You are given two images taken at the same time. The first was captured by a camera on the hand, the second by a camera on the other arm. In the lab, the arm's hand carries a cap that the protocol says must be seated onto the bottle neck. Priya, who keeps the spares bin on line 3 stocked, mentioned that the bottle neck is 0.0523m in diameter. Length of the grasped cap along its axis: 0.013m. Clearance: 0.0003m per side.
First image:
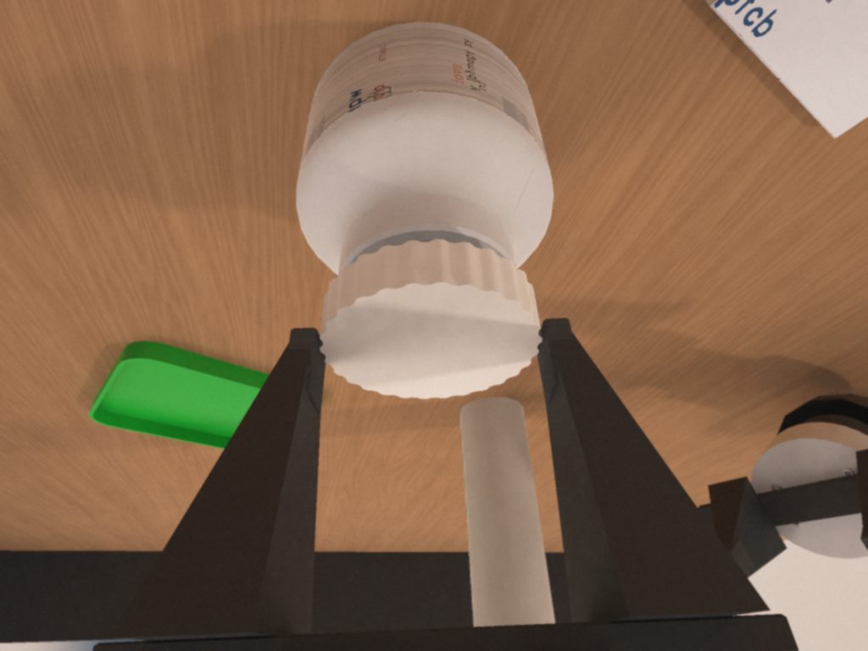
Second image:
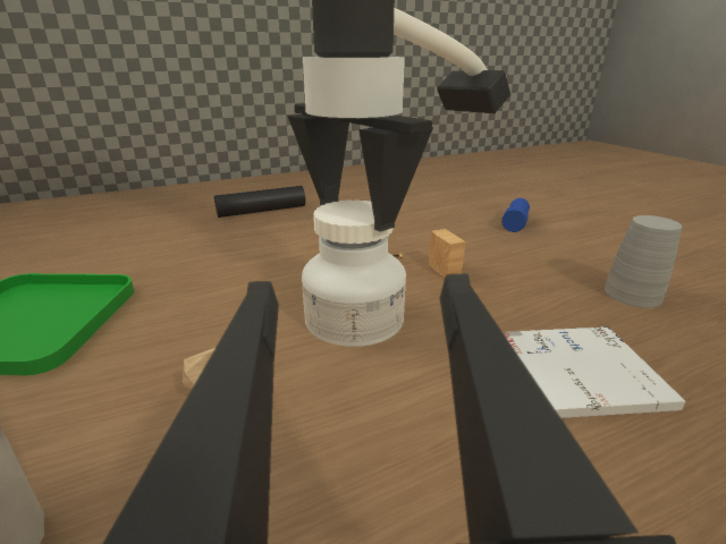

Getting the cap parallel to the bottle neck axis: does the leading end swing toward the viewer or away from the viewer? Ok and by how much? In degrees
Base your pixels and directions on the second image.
0°
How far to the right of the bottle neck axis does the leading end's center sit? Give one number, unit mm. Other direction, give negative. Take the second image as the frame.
0
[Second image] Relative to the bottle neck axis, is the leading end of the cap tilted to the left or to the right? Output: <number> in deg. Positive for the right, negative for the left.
0
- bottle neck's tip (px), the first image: [428, 292]
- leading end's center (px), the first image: [429, 312]
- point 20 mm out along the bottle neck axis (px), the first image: [430, 351]
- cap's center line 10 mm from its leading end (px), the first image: [430, 342]
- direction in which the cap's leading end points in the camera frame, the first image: [-0.04, -0.83, 0.56]
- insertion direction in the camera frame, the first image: [-0.04, -0.83, 0.56]
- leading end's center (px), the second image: [353, 228]
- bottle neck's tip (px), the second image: [353, 237]
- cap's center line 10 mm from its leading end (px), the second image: [353, 215]
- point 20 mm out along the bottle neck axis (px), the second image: [353, 212]
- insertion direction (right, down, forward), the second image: [0.00, 0.89, 0.47]
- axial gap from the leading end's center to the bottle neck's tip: 7 mm
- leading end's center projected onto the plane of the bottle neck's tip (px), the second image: [353, 237]
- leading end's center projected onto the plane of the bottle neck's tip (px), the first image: [429, 292]
